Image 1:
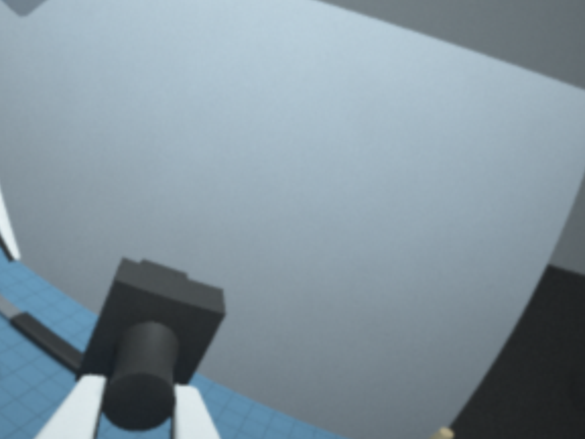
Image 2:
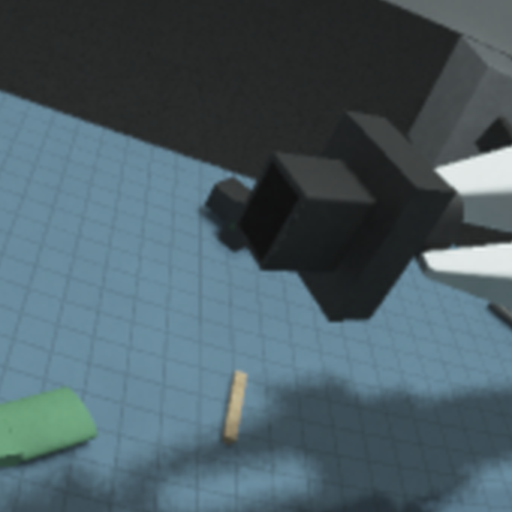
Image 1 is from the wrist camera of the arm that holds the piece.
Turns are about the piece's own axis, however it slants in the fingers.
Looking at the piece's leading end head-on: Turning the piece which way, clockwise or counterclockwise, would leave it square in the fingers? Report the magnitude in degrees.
14° clockwise
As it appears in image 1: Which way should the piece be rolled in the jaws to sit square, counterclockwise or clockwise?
Counterclockwise
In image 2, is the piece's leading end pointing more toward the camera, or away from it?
Toward
